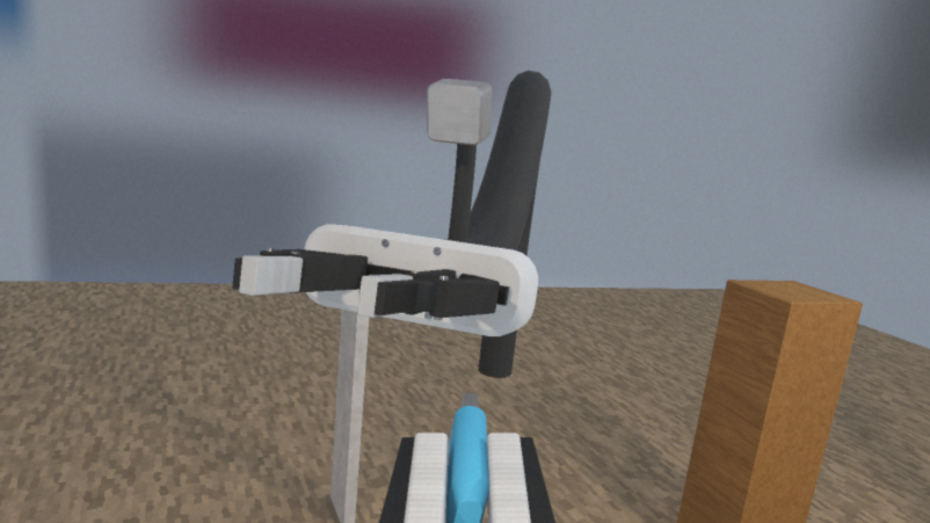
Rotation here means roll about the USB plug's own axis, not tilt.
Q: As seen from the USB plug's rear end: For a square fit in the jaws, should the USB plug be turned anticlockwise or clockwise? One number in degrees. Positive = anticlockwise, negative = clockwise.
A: +11
